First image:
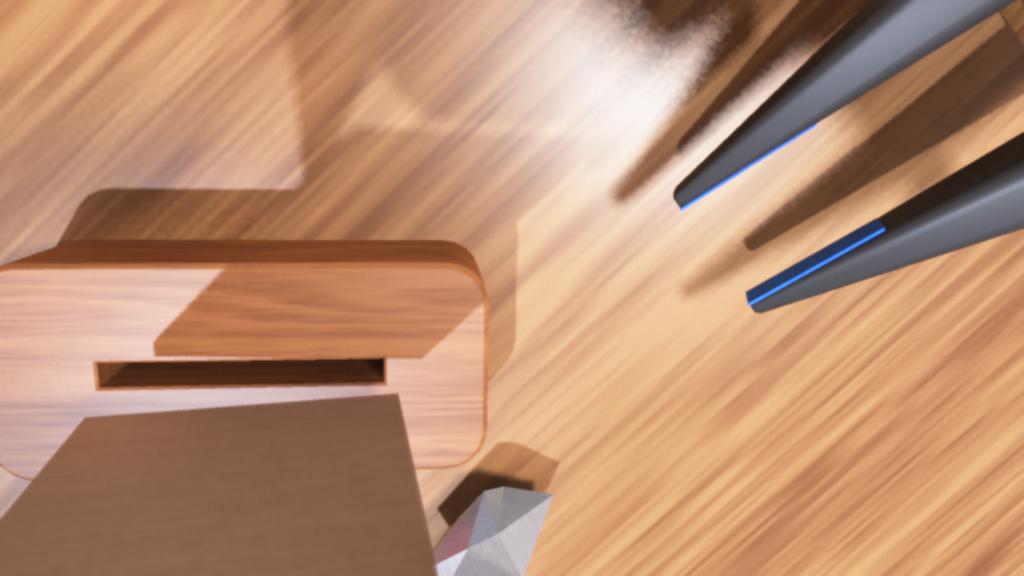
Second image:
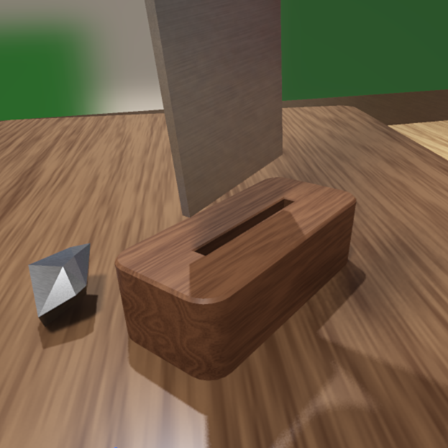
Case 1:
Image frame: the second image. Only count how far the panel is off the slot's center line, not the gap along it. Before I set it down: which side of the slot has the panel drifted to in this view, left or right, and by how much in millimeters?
Left, 5 millimeters
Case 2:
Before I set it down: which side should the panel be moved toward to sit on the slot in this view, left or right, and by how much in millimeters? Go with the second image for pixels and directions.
Right, 5 millimeters
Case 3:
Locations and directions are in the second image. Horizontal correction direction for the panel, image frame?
right
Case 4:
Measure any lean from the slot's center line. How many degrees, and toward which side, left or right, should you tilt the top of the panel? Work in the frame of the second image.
4 degrees, right
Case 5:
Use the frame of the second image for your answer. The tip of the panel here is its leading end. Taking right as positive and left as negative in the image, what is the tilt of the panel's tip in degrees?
4°
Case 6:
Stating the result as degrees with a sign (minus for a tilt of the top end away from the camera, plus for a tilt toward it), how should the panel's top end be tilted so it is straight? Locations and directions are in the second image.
-5°
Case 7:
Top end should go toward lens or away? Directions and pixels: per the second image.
away
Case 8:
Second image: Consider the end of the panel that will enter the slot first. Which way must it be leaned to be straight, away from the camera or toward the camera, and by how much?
Toward the camera, 5°
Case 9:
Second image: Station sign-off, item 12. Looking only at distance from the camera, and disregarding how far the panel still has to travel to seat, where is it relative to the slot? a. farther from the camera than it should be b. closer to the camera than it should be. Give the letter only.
b
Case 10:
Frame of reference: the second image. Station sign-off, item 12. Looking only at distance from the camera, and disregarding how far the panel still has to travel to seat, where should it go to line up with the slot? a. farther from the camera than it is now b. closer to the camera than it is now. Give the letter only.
a
